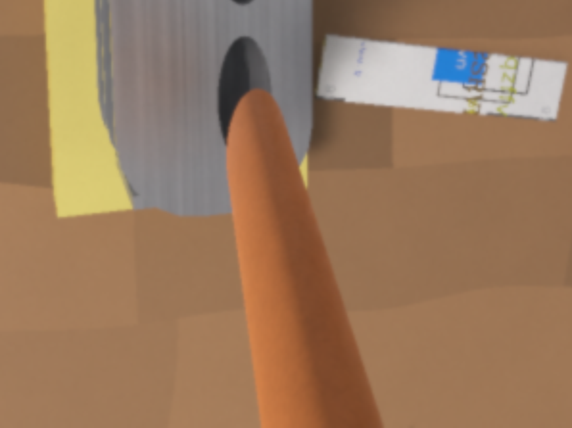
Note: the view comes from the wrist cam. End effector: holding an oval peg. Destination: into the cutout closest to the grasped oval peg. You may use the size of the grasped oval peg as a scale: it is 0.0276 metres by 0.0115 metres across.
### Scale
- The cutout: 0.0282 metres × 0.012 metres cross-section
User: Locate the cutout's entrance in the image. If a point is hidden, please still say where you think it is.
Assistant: (244, 100)
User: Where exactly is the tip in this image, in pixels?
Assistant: (257, 157)
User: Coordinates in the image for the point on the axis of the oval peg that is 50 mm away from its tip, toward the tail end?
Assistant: (296, 333)
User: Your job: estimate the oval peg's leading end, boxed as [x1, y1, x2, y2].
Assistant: [232, 94, 282, 218]
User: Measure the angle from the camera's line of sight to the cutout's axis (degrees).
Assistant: 23°
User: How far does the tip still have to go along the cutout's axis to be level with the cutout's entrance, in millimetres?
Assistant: 25.3 mm
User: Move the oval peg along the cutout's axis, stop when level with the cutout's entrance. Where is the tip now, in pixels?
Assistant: (221, 115)
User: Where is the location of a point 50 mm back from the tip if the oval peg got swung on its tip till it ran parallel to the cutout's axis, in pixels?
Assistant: (377, 297)
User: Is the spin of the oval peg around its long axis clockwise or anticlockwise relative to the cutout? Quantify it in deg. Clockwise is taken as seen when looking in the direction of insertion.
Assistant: Anticlockwise, 1°
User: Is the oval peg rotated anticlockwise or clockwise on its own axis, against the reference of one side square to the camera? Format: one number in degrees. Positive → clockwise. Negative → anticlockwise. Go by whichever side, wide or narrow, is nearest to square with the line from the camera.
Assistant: 11
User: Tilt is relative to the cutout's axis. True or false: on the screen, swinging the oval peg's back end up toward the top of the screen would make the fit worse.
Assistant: False
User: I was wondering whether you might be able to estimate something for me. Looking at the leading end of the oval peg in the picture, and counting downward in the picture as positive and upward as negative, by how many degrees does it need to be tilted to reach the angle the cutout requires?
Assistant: +5°
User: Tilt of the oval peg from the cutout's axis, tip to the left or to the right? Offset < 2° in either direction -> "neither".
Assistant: Right
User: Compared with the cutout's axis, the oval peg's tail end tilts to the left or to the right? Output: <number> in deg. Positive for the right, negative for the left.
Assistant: -12
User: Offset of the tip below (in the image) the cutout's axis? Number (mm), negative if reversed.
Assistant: 3.0
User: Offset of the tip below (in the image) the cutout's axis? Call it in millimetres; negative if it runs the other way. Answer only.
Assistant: 3.0
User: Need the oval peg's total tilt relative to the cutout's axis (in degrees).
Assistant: 13°
